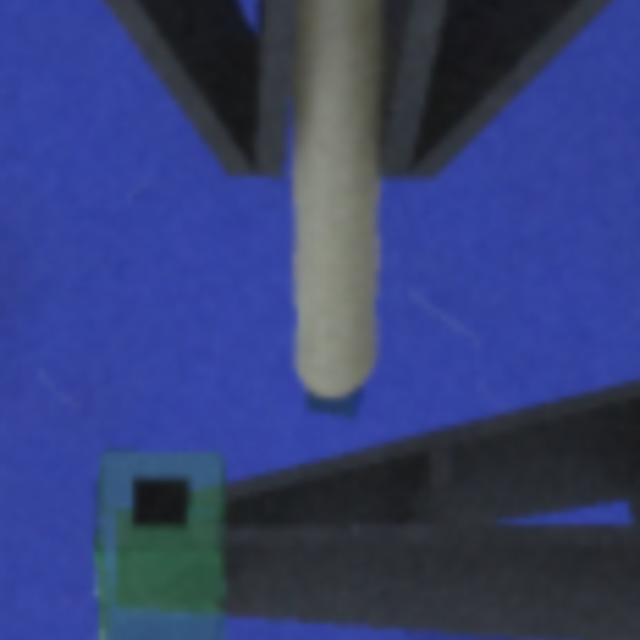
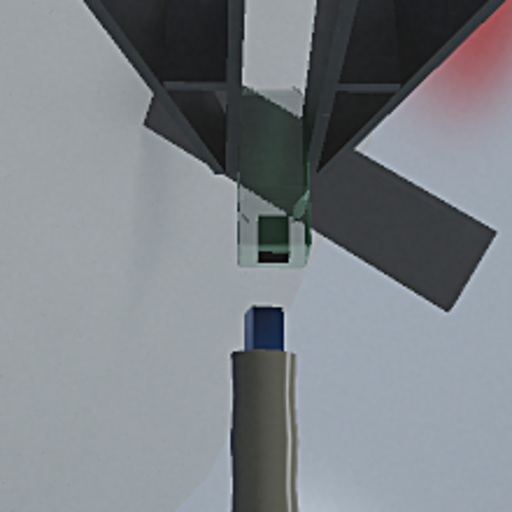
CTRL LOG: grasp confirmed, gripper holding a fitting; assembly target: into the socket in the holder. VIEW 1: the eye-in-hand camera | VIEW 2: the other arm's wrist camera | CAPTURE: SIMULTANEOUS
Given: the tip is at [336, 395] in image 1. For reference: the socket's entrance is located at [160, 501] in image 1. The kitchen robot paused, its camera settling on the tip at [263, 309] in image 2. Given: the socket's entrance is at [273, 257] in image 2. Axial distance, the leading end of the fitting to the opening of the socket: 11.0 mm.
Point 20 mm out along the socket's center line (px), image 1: [157, 337]
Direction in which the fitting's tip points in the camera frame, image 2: [0.01, -0.94, 0.35]
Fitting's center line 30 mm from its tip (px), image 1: [337, 102]
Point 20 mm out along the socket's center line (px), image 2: [276, 409]
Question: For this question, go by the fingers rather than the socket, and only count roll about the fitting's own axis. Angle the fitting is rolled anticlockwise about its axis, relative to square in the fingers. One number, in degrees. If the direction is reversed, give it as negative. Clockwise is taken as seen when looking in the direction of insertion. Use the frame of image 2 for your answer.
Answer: -12.9
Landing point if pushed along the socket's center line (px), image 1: [328, 481]
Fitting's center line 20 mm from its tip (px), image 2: [264, 490]
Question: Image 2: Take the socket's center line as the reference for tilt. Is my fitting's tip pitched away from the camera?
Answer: No.
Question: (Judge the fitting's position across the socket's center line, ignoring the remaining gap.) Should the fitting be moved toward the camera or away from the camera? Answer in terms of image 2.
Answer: away from the camera
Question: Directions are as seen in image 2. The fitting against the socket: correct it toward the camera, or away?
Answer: away
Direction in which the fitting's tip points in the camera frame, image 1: [0.04, 0.63, 0.78]
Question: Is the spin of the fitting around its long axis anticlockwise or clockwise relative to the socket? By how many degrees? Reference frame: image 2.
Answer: Clockwise, 12.9 degrees
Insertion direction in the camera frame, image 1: [-0.01, 0.63, 0.78]
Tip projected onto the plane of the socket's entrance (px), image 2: [262, 222]
